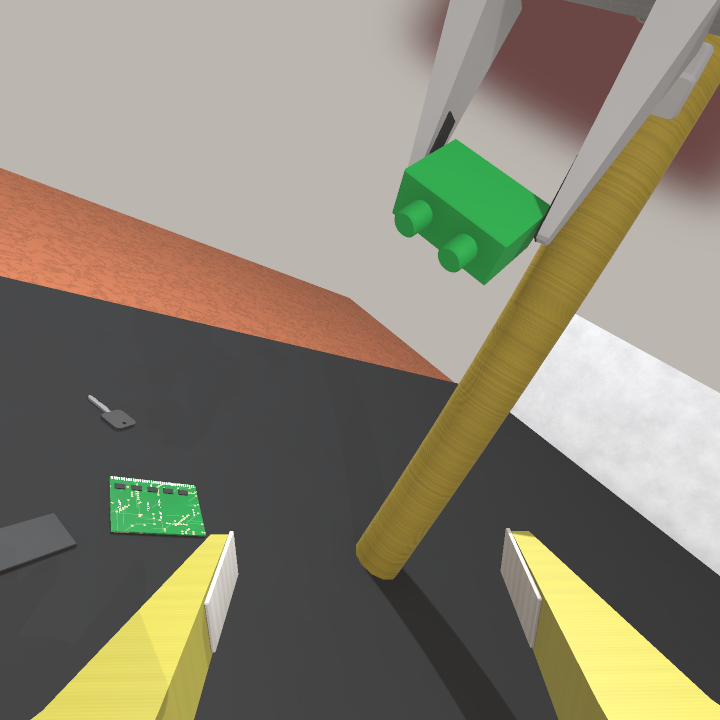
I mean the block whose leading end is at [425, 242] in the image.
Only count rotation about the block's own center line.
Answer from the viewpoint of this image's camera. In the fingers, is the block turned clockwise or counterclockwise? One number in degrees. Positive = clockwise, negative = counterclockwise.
+10
